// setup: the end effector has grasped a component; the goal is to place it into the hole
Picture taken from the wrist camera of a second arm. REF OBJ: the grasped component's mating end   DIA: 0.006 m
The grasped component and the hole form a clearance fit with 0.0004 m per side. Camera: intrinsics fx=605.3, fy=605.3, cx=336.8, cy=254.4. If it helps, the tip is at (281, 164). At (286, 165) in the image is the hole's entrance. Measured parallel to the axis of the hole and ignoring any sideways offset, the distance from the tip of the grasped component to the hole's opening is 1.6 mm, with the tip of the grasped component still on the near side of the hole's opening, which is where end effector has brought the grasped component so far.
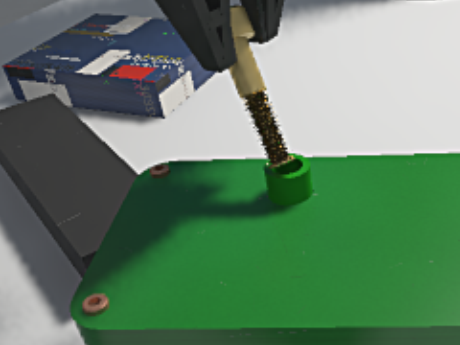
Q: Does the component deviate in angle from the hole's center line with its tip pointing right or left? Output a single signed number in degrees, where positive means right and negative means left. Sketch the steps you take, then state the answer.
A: Tip at (281, 164)
20 mm back along its center line: (244, 70)
If it were straight, that would be at (269, 72)
The difference has a component of 25.9 px left
At about 5.15 px/mm, that's 25.9 / 5.15 = 5.0 mm
Its top leans asin(5.0 / 20) = 14° that way, so its tip points right
Answer: 14
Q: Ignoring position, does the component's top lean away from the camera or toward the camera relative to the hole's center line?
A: away
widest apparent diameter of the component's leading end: 28 px
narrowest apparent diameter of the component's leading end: 1 px
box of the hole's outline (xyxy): [270, 157, 302, 174]
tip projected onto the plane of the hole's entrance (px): (282, 170)
